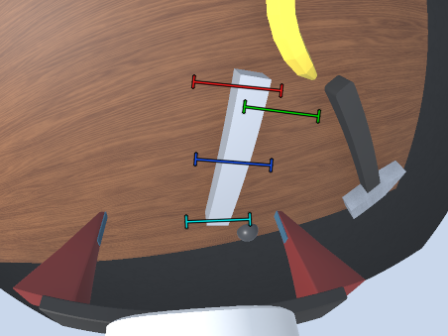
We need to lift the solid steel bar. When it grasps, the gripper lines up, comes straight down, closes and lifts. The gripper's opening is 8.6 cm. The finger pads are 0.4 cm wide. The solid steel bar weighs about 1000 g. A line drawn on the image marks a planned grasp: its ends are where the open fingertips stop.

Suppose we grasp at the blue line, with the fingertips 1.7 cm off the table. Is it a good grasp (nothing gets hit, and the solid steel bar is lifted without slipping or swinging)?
Yes.
